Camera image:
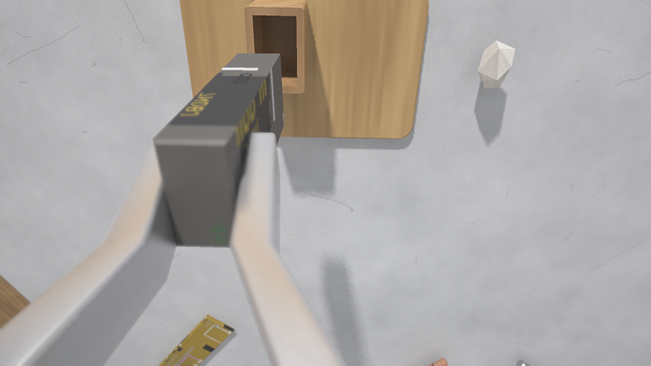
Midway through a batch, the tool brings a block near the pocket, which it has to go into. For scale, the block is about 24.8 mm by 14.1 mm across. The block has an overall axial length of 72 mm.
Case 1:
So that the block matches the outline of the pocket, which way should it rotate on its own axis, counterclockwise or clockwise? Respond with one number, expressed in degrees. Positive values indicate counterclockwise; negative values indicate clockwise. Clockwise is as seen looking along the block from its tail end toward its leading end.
-1.3
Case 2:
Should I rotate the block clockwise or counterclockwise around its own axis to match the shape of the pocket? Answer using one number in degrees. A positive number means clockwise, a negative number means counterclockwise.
1.3
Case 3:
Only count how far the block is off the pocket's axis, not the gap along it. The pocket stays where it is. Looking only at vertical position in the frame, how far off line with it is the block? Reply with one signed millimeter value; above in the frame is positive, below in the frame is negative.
-6.0 mm
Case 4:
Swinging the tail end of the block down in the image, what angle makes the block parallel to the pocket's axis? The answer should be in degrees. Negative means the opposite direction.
0.0
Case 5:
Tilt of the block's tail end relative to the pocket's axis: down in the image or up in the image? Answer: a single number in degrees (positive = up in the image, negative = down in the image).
0.0
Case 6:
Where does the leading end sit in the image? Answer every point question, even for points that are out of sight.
(262, 89)
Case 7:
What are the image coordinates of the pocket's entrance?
(275, 52)
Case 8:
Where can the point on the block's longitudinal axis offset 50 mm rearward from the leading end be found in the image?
(226, 151)
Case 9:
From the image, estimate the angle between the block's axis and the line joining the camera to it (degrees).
20.0 degrees
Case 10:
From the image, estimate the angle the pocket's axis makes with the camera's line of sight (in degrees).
13.8 degrees
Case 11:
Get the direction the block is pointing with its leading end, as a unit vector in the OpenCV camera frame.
[0.04, -0.49, 0.87]
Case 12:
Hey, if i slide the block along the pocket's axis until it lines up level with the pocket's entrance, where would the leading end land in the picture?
(272, 67)
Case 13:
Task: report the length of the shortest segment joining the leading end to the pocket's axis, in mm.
6.3 mm
